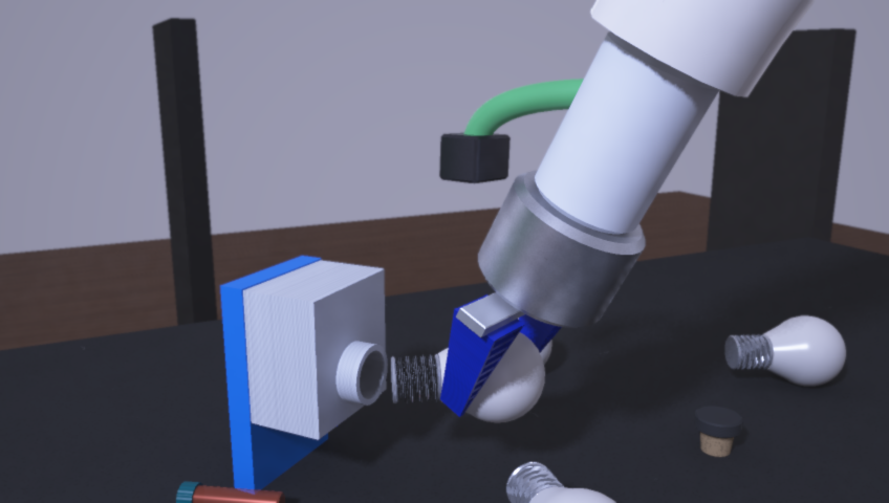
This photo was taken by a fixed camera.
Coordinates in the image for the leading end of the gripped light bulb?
x=392, y=380
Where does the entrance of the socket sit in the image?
x=372, y=374
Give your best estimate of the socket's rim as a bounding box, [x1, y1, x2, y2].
[359, 350, 384, 399]
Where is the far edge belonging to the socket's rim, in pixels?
x=383, y=377
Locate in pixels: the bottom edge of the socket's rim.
x=367, y=399
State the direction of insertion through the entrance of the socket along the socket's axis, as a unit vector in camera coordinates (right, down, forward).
[-0.90, -0.10, 0.43]
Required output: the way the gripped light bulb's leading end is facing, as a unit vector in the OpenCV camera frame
[-1.00, 0.05, -0.09]
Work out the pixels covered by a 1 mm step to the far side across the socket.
0.9
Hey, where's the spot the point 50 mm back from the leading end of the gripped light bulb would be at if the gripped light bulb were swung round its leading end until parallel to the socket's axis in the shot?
x=476, y=397
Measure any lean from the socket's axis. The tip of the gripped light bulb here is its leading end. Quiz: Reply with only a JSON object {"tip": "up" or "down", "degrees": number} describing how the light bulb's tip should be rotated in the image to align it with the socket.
{"tip": "up", "degrees": 15}
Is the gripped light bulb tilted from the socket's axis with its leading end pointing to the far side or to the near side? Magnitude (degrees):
Near side, 28 degrees
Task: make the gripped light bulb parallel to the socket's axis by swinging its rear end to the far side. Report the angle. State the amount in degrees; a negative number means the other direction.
-28
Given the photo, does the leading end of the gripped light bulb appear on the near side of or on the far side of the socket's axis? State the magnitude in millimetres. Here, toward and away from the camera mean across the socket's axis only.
Near side, 1 mm
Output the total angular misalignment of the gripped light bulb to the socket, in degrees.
32 degrees
